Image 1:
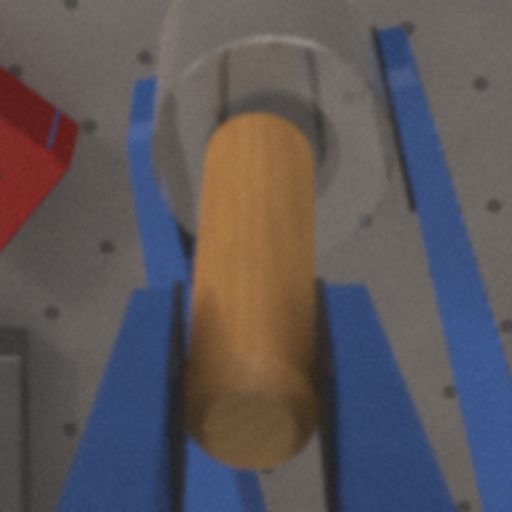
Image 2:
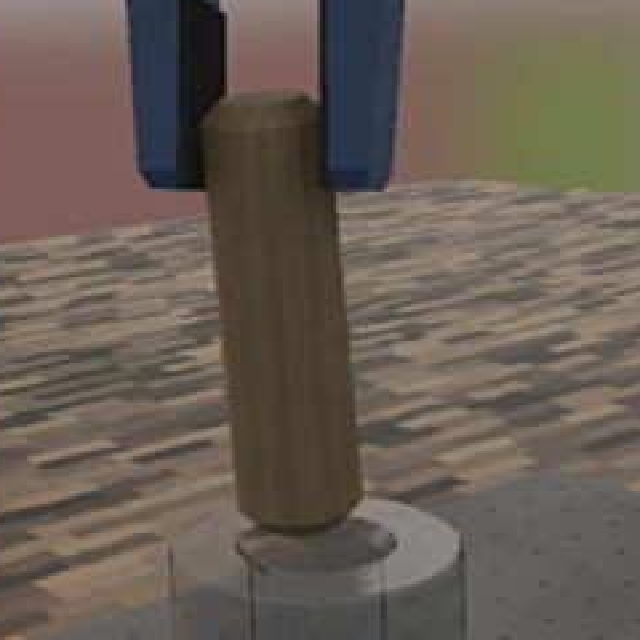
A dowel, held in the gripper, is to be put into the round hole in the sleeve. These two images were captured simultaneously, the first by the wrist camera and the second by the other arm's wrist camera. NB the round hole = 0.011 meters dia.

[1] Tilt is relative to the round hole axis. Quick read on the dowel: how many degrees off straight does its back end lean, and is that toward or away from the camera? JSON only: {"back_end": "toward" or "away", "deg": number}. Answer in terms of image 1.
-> {"back_end": "away", "deg": 5.2}
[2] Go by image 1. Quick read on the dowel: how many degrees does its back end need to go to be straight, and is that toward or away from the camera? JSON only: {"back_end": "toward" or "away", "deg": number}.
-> {"back_end": "toward", "deg": 5.2}
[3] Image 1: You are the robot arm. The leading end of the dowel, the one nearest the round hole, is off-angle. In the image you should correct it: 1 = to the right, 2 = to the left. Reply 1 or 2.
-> 2
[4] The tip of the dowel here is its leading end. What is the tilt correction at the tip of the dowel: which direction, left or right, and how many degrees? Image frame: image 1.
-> Left, 2.7°
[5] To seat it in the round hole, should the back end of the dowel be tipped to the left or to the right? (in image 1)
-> right
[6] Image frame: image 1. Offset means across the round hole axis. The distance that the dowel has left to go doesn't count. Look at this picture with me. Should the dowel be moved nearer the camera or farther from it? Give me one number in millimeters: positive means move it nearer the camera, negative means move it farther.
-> -1 mm
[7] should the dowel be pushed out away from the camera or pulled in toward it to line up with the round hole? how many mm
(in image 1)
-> pushed out away from the camera, 1 mm
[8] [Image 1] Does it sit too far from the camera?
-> No.
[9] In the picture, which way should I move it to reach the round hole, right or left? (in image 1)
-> right
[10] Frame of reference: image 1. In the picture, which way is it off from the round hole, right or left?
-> left
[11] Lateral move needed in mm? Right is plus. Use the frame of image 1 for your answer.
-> 1 mm
